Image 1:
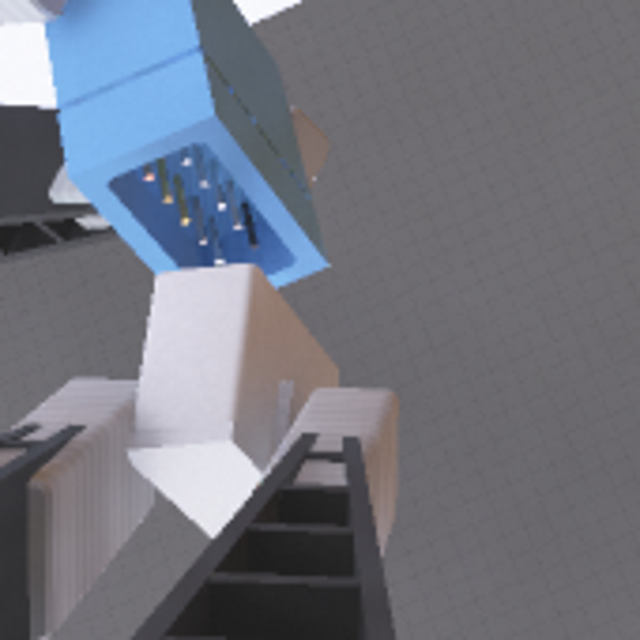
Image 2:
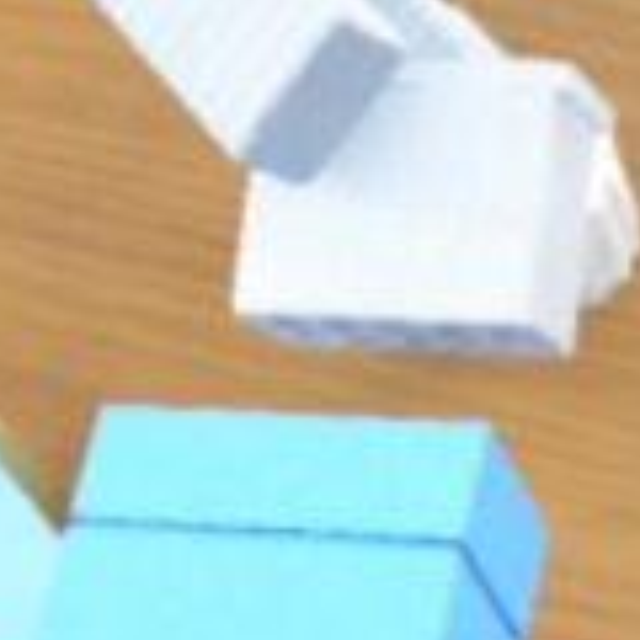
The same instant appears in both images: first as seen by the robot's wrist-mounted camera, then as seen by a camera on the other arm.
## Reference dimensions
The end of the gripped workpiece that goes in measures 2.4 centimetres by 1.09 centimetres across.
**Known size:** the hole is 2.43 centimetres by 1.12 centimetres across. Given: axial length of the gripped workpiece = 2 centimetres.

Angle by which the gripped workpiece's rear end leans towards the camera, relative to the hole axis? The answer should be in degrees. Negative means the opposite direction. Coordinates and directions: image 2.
17

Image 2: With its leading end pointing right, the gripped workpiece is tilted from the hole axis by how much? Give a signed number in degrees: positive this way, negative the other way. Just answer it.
7

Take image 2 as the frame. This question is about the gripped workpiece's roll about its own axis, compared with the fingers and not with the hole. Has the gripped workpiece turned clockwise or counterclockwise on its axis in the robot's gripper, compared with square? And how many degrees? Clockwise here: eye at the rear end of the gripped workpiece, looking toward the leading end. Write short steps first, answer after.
Across its leading end, its midline runs from [259, 328] to [551, 343]
Square in the fingers, that would run from [282, 339] to [531, 332]
So it's rolled about 16° counterclockwise
Answer: counterclockwise, 16 degrees

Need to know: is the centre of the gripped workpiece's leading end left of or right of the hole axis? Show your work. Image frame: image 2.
Leading end at [402, 335], hole at [329, 471]
Gap along the axis ≈ 12.8 mm
Pushed straight in, it lands at [365, 485]
Its miss has a component of 38.7 px right
Scale that way ≈ 13.73 px/mm
Offset = 38.7 / 13.73 = 2.8 mm
Answer: right

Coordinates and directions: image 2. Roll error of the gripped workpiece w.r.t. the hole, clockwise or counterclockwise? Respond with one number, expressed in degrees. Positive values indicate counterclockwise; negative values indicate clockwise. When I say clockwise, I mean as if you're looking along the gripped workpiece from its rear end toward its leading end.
-2

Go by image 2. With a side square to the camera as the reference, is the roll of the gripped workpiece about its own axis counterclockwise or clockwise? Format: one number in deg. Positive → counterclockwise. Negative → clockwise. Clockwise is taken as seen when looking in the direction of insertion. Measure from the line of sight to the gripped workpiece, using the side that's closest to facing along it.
-24

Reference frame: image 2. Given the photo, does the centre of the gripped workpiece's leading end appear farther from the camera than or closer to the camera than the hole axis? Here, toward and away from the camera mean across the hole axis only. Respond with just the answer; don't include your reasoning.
farther

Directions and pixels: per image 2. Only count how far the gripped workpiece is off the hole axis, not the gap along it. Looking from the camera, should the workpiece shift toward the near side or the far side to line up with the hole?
Near side
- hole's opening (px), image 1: [206, 224]
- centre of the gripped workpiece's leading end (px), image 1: [252, 324]
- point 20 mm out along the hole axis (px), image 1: [238, 377]
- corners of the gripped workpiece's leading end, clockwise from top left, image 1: [152, 271], [255, 259], [342, 371], [248, 380]
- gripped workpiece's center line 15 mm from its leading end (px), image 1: [235, 457]
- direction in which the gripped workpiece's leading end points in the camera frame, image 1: [0.03, -0.87, 0.49]
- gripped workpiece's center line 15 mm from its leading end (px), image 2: [427, 144]
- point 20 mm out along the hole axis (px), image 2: [388, 241]
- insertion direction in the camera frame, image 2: [-0.17, 0.89, -0.41]
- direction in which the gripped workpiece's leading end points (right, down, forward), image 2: [-0.11, 0.99, -0.12]
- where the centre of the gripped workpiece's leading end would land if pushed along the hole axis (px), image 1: [231, 228]

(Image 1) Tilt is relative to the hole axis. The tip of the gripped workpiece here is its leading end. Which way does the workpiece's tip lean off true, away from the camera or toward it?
Toward

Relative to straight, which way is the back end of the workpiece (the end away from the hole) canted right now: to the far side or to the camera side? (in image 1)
Far side
